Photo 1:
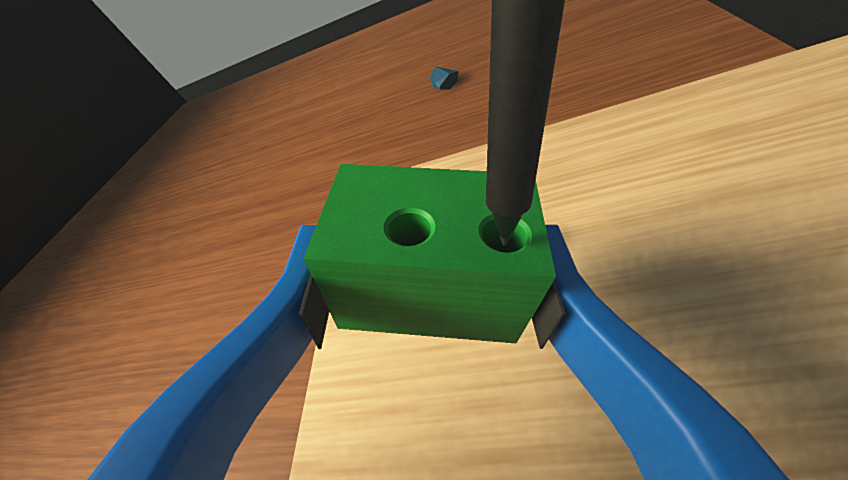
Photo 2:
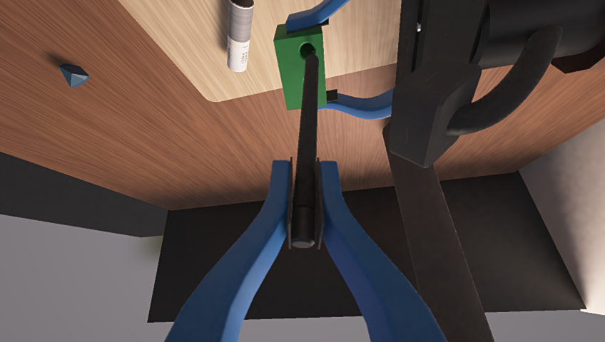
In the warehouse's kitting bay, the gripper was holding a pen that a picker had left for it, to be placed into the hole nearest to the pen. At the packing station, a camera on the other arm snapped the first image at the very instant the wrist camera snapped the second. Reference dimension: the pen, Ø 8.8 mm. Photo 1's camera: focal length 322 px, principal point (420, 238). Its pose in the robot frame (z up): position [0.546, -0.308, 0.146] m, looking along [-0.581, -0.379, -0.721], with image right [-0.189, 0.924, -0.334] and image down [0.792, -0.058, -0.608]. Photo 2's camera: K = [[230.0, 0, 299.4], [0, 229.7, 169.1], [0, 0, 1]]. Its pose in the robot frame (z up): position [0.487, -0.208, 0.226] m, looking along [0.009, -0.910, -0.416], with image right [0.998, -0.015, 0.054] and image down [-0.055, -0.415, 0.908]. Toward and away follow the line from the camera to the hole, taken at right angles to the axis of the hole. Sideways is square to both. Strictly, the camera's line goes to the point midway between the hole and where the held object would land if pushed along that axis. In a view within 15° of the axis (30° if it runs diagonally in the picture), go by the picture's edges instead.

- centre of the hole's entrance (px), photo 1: (504, 232)
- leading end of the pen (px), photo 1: (504, 243)
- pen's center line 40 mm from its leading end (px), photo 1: (523, 45)
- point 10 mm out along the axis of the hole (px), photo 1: (514, 201)
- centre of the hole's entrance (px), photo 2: (307, 51)
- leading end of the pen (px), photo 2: (312, 51)
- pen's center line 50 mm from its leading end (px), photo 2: (310, 96)
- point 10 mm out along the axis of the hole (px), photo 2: (307, 57)
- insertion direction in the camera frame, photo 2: [0.01, -0.73, 0.69]
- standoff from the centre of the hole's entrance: 0 mm
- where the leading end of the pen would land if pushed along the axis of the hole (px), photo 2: (312, 51)
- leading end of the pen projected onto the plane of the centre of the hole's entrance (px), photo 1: (504, 244)
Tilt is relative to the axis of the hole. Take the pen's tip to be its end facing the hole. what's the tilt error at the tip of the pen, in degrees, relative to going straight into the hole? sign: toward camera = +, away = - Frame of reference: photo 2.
+7.1°
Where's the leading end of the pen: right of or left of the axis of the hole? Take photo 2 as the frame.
right
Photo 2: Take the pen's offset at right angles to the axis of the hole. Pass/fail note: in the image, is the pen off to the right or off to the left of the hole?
Off to the right
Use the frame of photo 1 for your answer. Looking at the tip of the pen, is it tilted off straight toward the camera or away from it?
Toward
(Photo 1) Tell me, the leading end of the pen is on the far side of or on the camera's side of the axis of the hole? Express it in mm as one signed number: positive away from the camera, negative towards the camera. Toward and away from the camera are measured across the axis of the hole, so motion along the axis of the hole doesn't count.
-4
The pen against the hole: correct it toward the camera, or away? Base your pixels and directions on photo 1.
away
